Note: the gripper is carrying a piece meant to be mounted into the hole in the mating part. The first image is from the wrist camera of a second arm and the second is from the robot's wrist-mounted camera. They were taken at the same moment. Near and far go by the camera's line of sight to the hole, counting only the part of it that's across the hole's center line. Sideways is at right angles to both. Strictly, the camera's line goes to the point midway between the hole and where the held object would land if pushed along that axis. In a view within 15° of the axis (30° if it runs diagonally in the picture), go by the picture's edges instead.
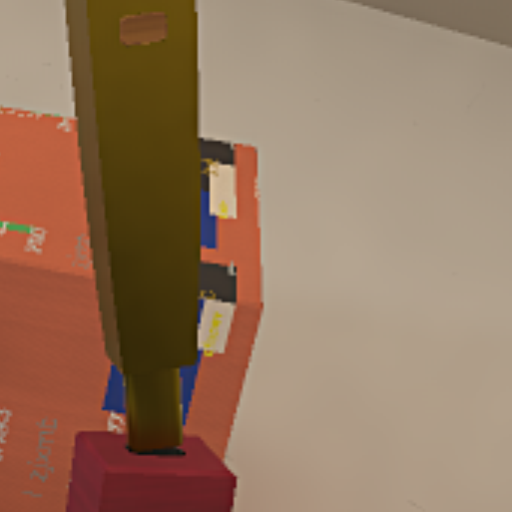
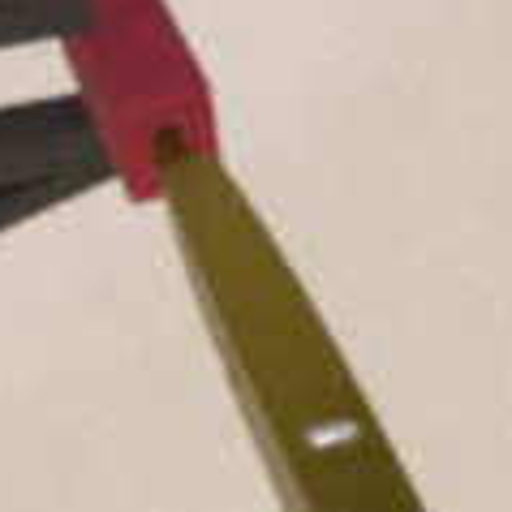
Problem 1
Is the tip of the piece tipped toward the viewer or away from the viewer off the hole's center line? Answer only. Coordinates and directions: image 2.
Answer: Away
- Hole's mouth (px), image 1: (154, 450)
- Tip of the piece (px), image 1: (155, 444)
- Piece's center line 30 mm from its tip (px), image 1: (132, 59)
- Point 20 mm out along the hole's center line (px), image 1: (191, 195)
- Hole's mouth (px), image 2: (172, 149)
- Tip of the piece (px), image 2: (174, 152)
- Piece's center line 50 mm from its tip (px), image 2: (346, 501)
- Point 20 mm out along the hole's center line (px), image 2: (250, 306)
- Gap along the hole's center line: 0.5 mm
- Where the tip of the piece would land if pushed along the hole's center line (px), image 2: (172, 149)
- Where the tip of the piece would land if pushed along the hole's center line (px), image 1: (154, 450)
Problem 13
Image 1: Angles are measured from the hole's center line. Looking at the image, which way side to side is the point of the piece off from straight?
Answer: Right
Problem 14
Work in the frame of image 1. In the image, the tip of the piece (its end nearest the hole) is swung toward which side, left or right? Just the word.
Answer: right
